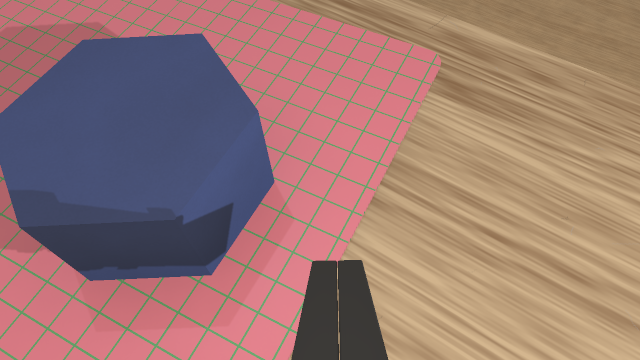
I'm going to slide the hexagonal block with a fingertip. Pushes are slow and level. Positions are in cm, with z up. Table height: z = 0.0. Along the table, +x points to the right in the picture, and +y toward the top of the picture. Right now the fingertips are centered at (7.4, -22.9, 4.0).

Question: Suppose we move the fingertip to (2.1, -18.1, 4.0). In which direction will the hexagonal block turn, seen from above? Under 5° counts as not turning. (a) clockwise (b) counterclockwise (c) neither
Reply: c

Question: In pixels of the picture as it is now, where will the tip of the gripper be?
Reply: (170, 153)
